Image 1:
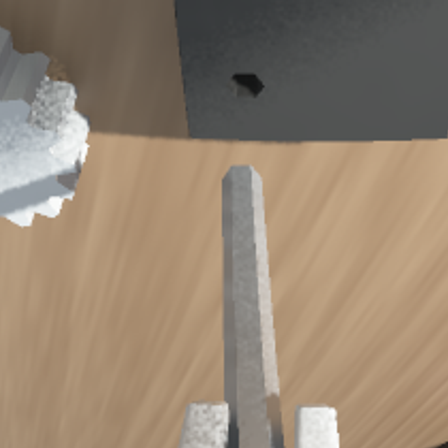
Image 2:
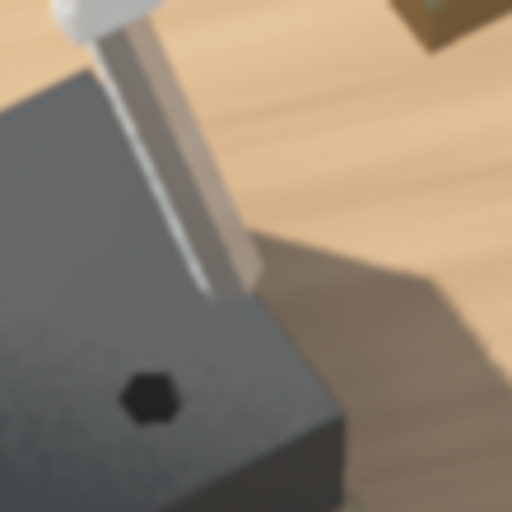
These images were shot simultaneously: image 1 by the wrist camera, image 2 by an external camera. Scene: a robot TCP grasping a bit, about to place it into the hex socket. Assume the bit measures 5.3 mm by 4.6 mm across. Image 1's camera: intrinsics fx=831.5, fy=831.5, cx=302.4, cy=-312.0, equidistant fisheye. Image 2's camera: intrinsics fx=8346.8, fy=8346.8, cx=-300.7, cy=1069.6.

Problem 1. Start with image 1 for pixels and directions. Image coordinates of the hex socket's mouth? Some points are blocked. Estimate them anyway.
(245, 85)
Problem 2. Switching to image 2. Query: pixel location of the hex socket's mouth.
(152, 398)
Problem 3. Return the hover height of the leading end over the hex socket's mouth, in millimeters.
11.5 mm
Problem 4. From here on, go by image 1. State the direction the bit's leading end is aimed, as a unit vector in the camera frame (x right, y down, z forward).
[-0.08, -0.06, 0.99]
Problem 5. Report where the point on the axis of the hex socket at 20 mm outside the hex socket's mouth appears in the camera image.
(234, 192)
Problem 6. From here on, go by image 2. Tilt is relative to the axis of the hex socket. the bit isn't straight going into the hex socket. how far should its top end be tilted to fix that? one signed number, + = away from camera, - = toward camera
+2°
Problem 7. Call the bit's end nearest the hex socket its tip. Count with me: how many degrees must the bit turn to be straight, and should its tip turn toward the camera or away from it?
2 degrees, toward the camera.
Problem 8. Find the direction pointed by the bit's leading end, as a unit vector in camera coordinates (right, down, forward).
[0.29, 0.44, 0.85]
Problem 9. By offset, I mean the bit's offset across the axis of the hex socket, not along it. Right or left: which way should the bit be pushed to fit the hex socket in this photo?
It should be pushed to the left.
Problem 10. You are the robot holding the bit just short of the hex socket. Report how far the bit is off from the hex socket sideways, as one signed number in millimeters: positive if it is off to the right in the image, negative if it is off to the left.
+5.9 mm
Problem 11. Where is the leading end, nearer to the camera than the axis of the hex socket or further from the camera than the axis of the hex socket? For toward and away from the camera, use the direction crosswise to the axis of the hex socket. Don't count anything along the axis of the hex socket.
further
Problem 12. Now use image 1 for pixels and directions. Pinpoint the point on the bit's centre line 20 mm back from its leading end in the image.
(245, 273)
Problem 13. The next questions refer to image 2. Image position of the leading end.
(231, 275)
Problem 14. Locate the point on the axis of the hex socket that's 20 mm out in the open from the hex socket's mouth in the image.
(153, 251)
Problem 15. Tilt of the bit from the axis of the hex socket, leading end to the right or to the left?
right
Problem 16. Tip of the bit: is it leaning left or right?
Right.
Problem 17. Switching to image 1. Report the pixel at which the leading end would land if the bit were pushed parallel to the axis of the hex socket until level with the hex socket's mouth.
(247, 118)
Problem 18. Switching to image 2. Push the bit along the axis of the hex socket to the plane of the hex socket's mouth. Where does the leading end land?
(229, 359)
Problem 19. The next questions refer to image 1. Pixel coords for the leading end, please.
(241, 177)
